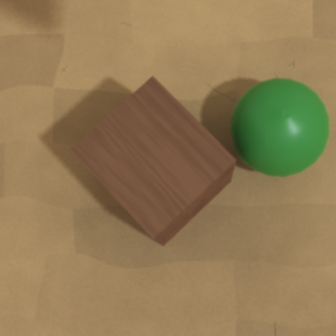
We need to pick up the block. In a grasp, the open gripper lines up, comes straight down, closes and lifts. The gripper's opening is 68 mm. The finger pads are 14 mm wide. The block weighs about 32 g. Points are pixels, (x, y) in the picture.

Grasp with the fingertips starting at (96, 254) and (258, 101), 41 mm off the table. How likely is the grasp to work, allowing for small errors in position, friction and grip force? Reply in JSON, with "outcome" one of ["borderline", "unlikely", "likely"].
{"outcome": "borderline"}
